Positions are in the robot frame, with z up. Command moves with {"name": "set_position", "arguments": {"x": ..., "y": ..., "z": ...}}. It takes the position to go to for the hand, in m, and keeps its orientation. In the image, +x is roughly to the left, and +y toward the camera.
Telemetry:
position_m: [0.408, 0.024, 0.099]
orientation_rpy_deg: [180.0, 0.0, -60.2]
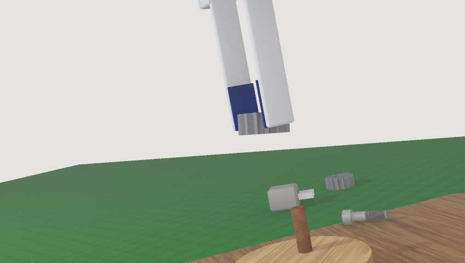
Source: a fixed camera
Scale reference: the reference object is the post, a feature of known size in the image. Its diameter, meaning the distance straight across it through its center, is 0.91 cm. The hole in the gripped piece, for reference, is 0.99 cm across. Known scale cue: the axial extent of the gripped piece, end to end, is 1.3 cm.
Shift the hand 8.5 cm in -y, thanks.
{"name": "set_position", "arguments": {"x": 0.408, "y": -0.061, "z": 0.099}}
